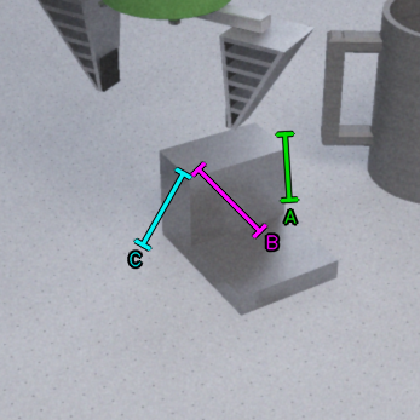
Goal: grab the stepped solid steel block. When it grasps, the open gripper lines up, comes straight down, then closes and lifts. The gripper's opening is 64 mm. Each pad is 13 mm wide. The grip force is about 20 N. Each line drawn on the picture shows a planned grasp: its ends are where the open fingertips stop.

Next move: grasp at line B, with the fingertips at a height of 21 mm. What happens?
It's held firmly, and lifts cleanly.
